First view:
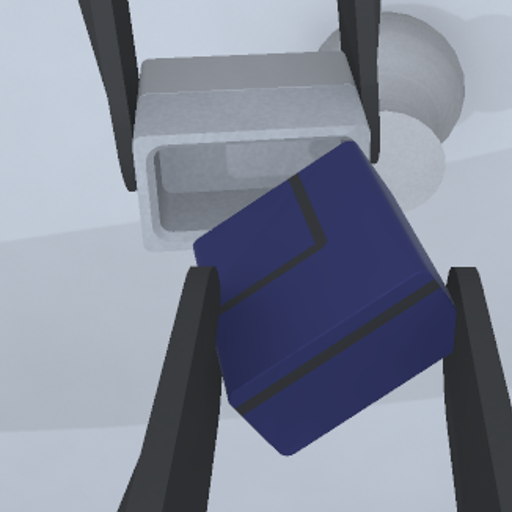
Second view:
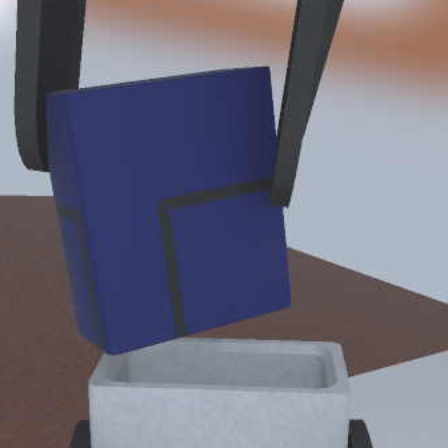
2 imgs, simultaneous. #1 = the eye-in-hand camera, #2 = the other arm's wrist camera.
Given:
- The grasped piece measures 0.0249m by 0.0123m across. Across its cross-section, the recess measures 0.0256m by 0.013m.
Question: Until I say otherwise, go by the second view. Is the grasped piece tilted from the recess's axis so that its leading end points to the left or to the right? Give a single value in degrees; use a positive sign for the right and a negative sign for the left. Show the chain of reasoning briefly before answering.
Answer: Leading end at (185, 318)
20 mm back along its center line: (163, 158)
If it were straight, that would be at (185, 157)
The difference has a component of 21.7 px to the left
At about 8.52 px/mm, that's 21.7 / 8.52 = 2.5 mm
Its back end leans asin(2.5 / 20) = 7° that way, so its leading end points to the right
So: 7
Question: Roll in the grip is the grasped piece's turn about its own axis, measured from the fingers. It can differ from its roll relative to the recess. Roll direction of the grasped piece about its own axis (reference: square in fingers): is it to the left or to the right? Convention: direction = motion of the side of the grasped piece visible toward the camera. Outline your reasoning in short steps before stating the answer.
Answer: Across its leading end, its midline runs from (92, 344) to (271, 296)
Square in the fingers, that would run from (88, 328) to (285, 309)
So it's rolled about 31° to the right
So: right
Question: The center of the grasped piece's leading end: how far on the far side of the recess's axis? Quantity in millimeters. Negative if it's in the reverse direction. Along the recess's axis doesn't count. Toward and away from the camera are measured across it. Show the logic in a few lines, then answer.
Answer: The second view: leading end at (185, 318), recess at (222, 362)
The first view: leading end at (294, 221), recess at (255, 189)
Let g be the gap along the axis, d the offset away from the second view's camera, and s the offset to the right in the second view
s ≈ -4.6 mm
In the second view it looks 5.4 mm out along the axis: 0.93 g + 0.36 d + 0.01 s = 5.4
In the first view it looks 4.6 mm out along the axis: 0.53 g + 0.85 d + 0.02 s = 4.6
Solving: g = 4.9 mm, d = 2.5 mm
So: 2.5
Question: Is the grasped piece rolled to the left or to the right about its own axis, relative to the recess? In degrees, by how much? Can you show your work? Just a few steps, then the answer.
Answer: Across its leading end, its midline runs from (92, 344) to (271, 296)
Matched to the recess, that would run from (88, 328) to (285, 309)
So it's rolled about 31° to the right
So: right, 31 degrees
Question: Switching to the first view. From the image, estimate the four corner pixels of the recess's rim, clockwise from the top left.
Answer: (152, 152), (352, 141), (350, 224), (161, 237)
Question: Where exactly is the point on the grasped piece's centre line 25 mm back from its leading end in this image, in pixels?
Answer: (344, 344)
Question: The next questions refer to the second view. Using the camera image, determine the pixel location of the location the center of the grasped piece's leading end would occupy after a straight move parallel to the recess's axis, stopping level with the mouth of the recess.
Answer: (185, 354)
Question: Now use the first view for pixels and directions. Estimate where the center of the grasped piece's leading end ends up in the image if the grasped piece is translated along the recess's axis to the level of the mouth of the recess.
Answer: (291, 202)
